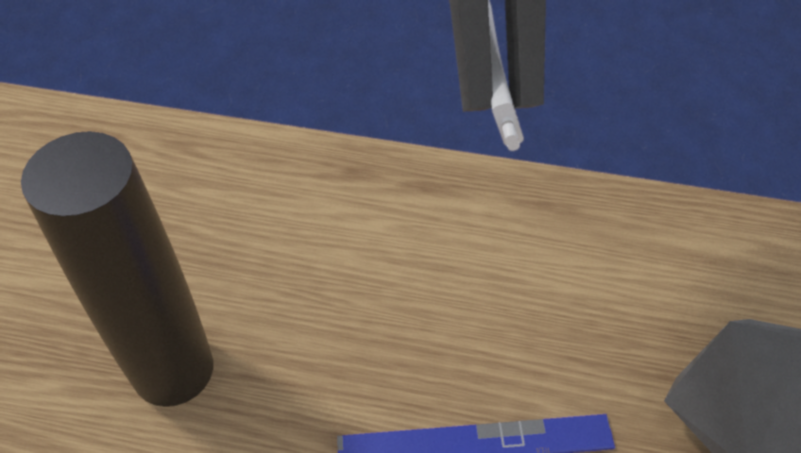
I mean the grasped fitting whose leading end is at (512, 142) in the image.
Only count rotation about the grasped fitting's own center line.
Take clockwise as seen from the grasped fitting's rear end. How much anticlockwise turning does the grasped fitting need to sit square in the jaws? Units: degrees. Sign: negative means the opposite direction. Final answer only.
19
